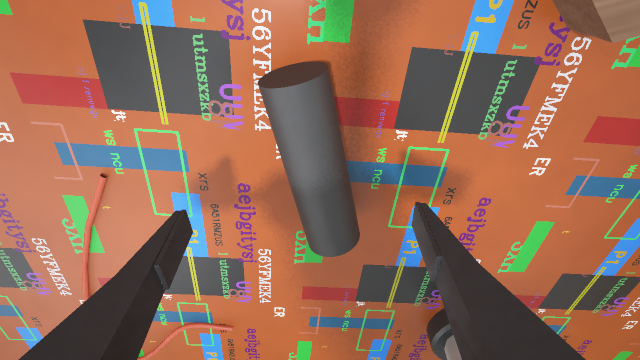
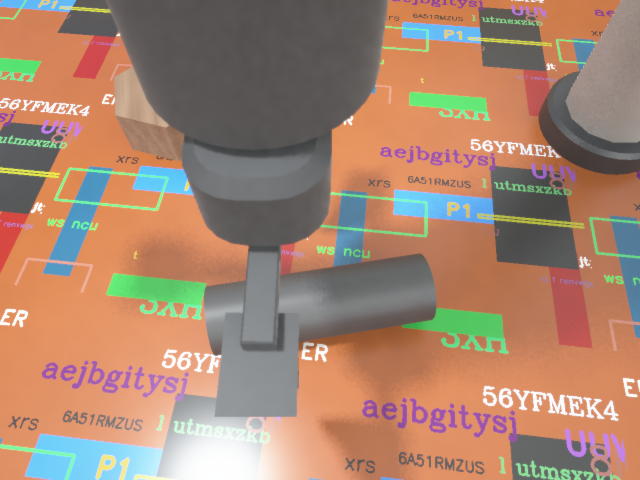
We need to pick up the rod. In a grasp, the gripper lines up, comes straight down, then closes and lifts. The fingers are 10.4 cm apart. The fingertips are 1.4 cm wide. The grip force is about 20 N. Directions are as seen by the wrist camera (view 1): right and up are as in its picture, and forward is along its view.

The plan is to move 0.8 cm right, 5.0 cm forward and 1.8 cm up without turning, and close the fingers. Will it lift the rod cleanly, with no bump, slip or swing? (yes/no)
no

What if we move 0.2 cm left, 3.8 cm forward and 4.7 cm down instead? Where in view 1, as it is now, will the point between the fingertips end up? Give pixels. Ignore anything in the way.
[302, 290]

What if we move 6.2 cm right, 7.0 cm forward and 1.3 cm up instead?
[398, 186]

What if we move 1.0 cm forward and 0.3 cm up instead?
[302, 208]

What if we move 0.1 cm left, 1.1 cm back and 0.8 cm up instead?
[298, 200]
